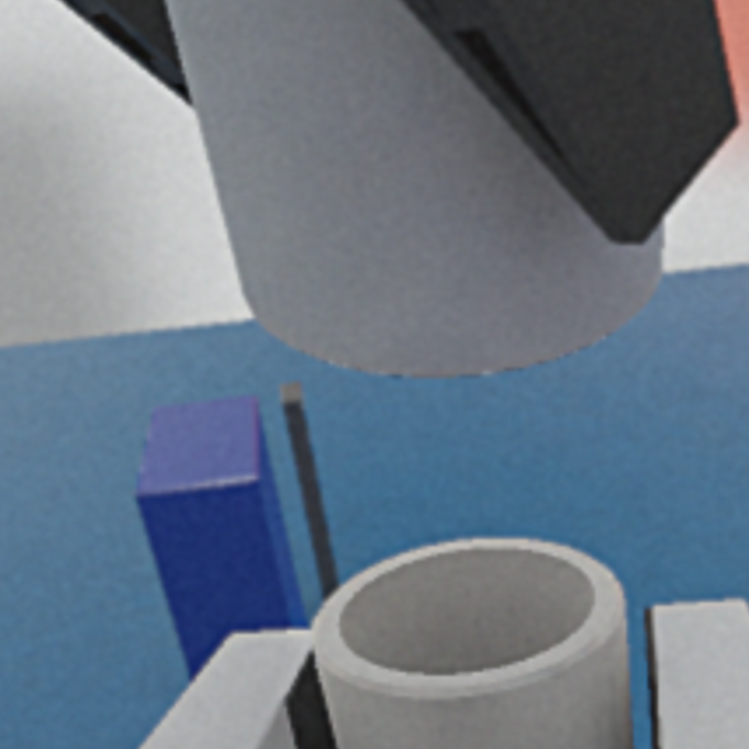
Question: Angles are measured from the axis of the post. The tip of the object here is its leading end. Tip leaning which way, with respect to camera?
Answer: Away from the camera.
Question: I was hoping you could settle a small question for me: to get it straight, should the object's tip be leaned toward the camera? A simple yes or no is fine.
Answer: Yes
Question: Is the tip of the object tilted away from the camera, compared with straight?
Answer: Yes
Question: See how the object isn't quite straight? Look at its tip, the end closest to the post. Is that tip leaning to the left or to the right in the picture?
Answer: Left
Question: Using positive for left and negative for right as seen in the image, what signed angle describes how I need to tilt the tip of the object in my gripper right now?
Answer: -2°
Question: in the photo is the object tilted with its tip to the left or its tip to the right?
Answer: left
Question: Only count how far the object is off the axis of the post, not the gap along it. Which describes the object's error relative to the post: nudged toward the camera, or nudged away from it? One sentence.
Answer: It's nudged away from the camera.
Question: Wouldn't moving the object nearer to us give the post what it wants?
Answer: Yes
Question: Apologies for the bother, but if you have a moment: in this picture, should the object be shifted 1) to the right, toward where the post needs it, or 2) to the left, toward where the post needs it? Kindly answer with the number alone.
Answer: 2
